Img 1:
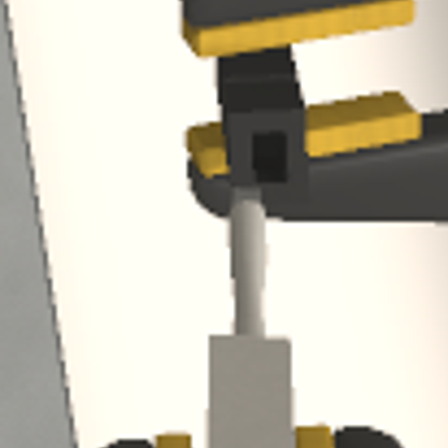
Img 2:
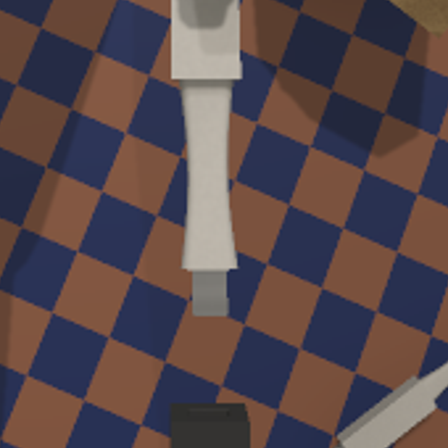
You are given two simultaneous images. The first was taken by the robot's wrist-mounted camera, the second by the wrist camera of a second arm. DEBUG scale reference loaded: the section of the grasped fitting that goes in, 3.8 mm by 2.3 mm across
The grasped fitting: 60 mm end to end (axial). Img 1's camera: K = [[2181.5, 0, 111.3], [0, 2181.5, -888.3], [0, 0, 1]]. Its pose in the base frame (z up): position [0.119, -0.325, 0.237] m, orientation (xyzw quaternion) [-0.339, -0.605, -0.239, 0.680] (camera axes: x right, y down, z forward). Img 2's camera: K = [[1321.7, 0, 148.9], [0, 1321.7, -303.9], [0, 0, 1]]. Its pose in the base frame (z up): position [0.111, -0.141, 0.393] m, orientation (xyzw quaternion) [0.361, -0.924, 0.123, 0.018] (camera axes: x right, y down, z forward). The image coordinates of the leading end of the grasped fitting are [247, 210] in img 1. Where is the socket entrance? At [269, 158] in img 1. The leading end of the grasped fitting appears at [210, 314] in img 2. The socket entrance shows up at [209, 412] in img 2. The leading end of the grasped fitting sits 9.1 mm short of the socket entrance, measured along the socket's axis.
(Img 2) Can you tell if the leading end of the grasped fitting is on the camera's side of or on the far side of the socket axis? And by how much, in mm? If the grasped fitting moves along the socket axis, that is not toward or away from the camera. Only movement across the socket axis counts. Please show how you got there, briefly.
Img 2: leading end at [210, 314], socket at [209, 412]
Img 1: leading end at [247, 210], socket at [269, 158]
Let g be the gap along the axis, d the offset away from img 2's camera, and s the offset to the right in img 2
s ≈ 0.2 mm
In img 2 it looks 9.4 mm out along the axis: 0.97 g + 0.25 d = 9.4
In img 1 it looks -2.5 mm across the axis (right is positive): -0.99 d + 0.17 s = -2.5
Solving: g = 9.0 mm, d = 2.6 mm
Answer: Far side, 2.6 mm
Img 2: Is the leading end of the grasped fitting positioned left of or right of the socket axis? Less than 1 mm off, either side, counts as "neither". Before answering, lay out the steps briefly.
Leading end at [210, 314], socket at [209, 412]
Gap along the axis ≈ 9.1 mm
Pushed straight in, it lands at [211, 405]
Its miss has a component of 2.1 px right
Scale that way ≈ 9.38 px/mm
Offset = 2.1 / 9.38 = 0.2 mm
Answer: neither
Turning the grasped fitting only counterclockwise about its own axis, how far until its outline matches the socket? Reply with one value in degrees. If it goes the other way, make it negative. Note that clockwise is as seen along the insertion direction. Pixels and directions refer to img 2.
+2
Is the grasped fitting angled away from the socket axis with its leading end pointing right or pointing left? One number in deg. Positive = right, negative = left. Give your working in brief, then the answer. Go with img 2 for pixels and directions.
Leading end at [210, 314]
30 mm back along its center line: [205, 31]
If it were straight, that would be at [207, 31]
The difference has a component of 2.1 px left
At about 8.67 px/mm, that's 2.1 / 8.67 = 0.2 mm
Its tail end leans asin(0.2 / 30) = 0° that way
Answer: 0
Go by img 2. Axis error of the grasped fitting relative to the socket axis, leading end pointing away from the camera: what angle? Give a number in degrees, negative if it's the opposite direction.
-4
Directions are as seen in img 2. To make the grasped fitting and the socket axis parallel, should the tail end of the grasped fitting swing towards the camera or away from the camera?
Towards
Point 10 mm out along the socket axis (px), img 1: [279, 218]
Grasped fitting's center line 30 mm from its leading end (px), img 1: [250, 438]
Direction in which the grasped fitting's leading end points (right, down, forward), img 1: [0.05, -0.01, 1.00]
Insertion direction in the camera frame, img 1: [-0.01, 0.00, 1.00]
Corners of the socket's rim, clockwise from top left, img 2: [188, 408], [228, 408], [230, 416], [189, 416]
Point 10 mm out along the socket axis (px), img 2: [208, 310]
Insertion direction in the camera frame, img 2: [0.00, 0.97, -0.24]
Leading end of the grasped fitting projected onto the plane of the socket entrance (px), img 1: [239, 156]
